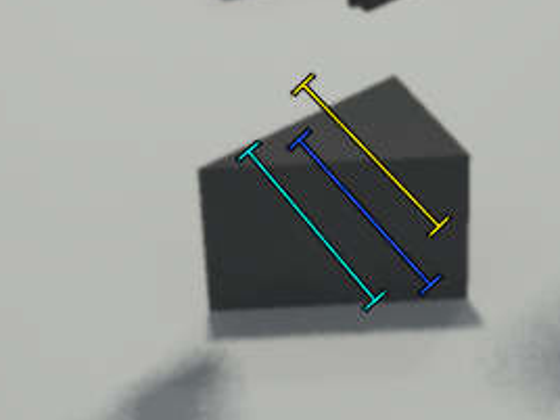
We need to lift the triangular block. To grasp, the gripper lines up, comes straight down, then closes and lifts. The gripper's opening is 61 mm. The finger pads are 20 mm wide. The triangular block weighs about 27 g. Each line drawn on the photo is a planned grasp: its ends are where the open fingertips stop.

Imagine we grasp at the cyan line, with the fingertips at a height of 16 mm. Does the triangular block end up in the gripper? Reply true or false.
true
